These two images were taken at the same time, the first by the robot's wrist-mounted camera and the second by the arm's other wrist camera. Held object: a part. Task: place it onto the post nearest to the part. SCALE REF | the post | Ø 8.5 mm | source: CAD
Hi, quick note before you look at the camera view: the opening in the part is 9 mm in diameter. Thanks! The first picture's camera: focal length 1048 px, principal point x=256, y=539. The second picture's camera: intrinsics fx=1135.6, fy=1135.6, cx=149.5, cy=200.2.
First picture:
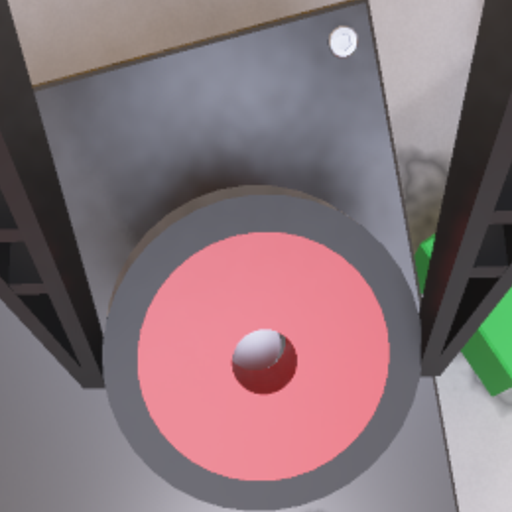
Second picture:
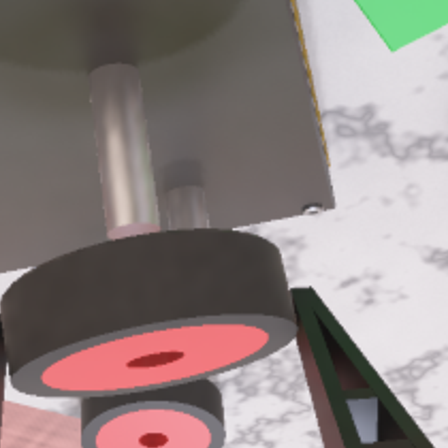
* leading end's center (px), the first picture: x=255, y=340
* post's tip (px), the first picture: x=253, y=345
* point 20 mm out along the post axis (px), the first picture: x=259, y=380
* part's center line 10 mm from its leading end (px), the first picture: x=262, y=357
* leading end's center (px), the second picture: x=140, y=279
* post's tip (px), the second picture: x=133, y=232
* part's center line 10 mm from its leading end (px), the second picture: x=152, y=342
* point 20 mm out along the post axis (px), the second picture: x=149, y=355
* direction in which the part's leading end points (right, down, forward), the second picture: [-0.18, -0.92, 0.35]
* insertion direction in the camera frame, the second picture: [-0.13, -0.93, 0.35]
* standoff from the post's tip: 8.7 mm
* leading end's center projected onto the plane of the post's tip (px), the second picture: x=133, y=226
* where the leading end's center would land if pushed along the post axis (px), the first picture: x=253, y=327
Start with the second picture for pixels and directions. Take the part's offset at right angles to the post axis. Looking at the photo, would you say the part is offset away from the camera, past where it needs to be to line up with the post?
No
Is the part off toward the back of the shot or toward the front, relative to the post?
Toward the front
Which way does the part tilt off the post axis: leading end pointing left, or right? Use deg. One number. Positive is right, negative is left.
-3
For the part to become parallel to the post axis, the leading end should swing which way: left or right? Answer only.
right
